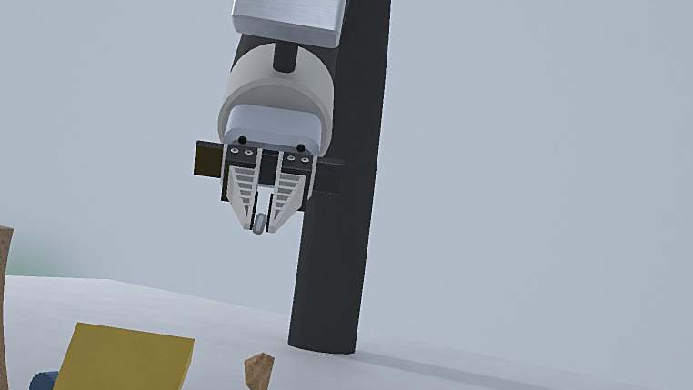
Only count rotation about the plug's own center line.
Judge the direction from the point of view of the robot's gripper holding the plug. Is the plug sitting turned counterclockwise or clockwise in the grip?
Counterclockwise
